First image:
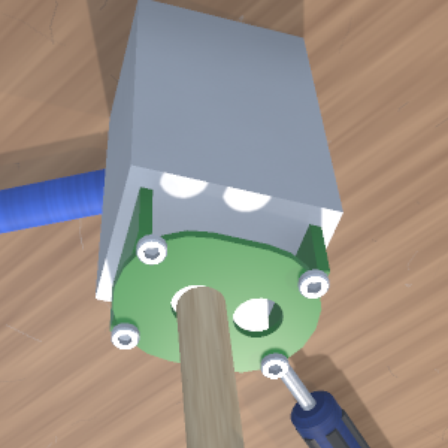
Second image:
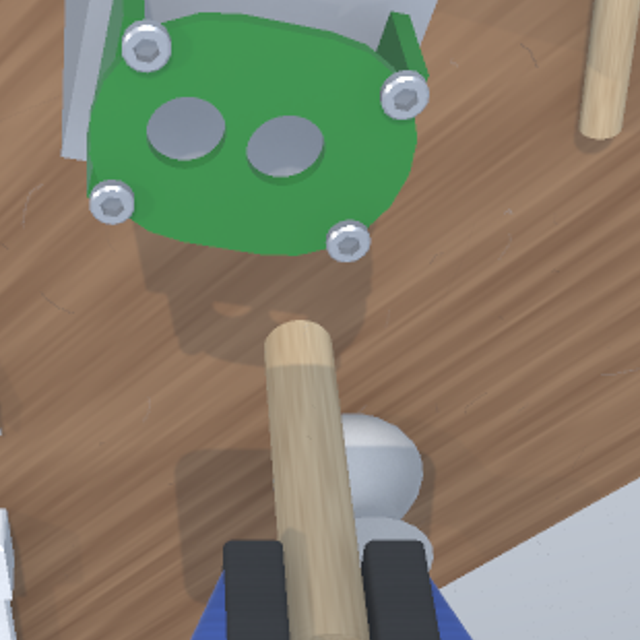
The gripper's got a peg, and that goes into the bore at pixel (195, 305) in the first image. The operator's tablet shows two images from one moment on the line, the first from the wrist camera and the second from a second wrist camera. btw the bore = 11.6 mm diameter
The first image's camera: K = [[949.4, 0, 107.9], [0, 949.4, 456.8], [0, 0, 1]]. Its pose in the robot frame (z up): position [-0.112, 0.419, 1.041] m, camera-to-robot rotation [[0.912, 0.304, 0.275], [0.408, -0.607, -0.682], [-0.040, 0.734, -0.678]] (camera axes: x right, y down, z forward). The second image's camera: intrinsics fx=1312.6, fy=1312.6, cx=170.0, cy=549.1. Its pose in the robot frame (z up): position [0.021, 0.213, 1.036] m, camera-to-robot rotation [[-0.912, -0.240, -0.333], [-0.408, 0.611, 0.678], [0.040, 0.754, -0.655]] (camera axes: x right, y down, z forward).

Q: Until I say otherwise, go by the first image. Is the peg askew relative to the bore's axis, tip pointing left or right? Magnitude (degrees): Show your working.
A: Tip at (201,306)
30 mm back along its center line: (211,413)
If it were straight, that would be at (205,412)
The difference has a component of 6.6 px right
At about 5.66 px/mm, that's 6.6 / 5.66 = 1.2 mm
Its rear end leans asin(1.2 / 30) = 2° that way, so its tip points left
=> left, 2°
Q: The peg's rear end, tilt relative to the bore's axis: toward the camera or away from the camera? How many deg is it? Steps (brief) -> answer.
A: If it were straight, the peg would be seen about 38° from end-on
It's seen about 39° from end-on
Its rear end leans 39 - 38 = 1° away from the camera, so its tip points toward the camera
=> away, 1°
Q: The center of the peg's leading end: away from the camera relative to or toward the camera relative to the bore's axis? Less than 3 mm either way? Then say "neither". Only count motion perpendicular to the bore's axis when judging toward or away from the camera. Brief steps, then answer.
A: The first image: tip at (201,306), bore at (195,305)
The second image: tip at (297,347), bore at (285,151)
Let g be the gap along the axis, d the offset away from the first image's camera, and s the offset to the right in the first image
s ≈ 1.1 mm
In the first image it looks 0.2 mm out along the axis: 0.62 g + 0.79 d = 0.2
In the second image it looks 27.0 mm out along the axis: 0.54 g - 0.83 d - 0.1 s = 27.0
Solving: g = 22.9 mm, d = -17.7 mm
=> toward
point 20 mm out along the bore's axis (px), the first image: (198,363)
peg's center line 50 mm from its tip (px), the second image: (325,616)
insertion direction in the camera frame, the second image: [-0.04, -0.75, 0.66]
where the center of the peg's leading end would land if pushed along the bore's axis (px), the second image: (282,251)
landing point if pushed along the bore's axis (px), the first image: (198,239)
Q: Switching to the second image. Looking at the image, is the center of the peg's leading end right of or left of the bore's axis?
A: left
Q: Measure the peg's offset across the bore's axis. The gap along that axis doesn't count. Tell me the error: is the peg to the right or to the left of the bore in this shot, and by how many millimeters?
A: To the left, 2.9 millimeters
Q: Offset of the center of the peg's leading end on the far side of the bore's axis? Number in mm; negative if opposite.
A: 17.5
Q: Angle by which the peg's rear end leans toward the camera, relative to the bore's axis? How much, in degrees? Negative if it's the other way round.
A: 1
